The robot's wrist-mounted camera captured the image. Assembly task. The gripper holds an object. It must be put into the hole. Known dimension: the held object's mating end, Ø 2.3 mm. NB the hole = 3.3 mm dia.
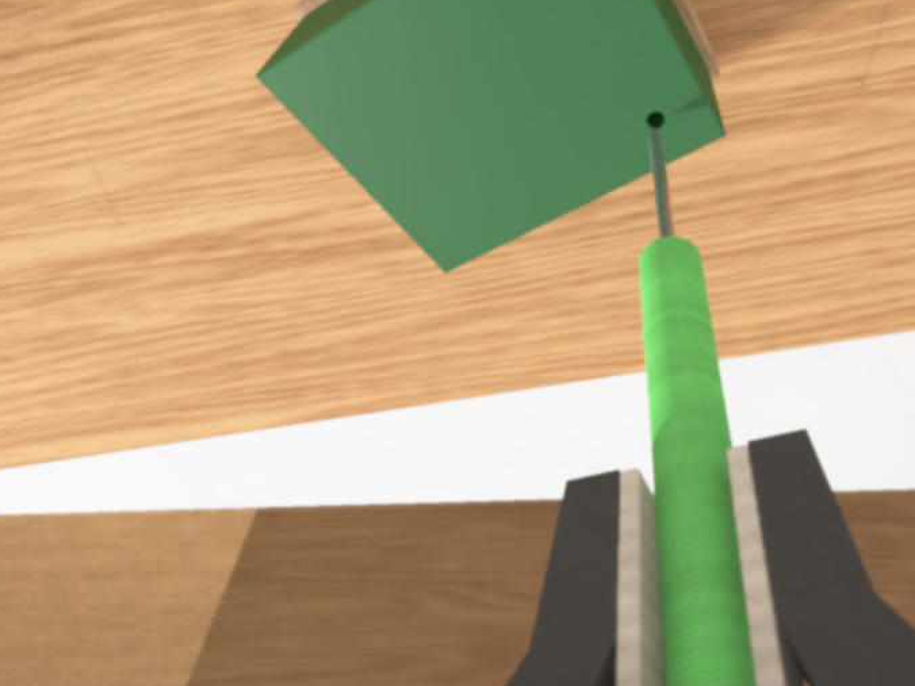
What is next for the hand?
It's lined up and straight, so guide it straight in.
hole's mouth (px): (655, 120)
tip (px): (654, 128)
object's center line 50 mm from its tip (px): (678, 330)
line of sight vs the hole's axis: 28.2°
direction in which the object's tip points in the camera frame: [-0.04, -0.66, 0.75]
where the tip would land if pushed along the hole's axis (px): (653, 121)
